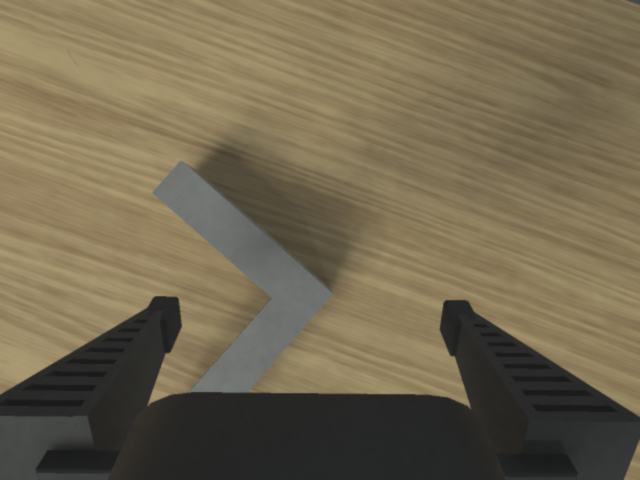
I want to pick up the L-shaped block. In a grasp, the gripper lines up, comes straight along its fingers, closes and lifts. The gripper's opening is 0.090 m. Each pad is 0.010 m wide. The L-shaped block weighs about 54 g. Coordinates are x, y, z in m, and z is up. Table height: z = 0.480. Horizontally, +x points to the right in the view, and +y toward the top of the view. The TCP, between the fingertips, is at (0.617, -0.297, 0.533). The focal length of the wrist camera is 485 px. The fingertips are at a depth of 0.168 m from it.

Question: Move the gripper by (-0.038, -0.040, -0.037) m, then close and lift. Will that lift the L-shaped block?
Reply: Yes

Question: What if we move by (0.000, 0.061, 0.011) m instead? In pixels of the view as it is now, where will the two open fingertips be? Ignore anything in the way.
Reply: (172, 129) and (449, 134)
